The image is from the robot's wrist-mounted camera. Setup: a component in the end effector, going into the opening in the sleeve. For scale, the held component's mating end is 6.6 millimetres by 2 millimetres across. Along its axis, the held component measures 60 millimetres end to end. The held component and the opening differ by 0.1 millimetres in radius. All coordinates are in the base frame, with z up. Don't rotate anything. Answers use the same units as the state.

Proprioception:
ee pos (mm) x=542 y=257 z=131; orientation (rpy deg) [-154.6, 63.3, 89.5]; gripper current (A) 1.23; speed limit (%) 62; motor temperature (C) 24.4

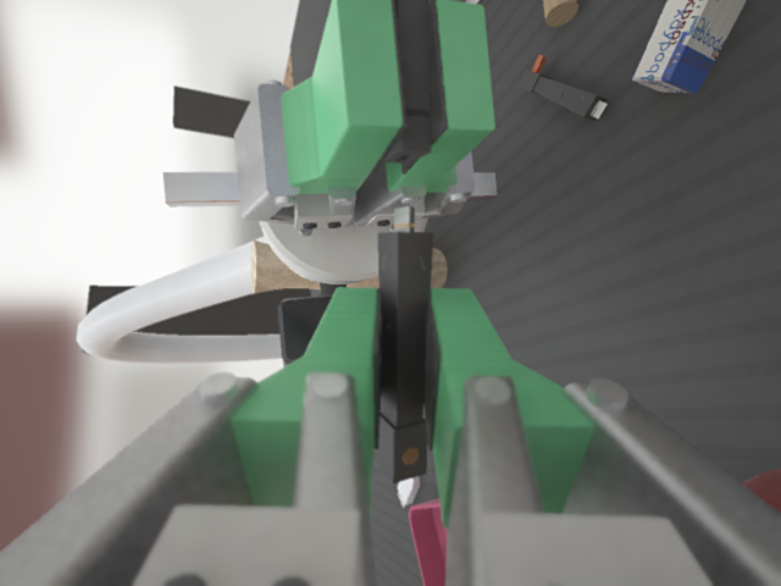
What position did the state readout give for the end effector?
x=542 y=257 z=131
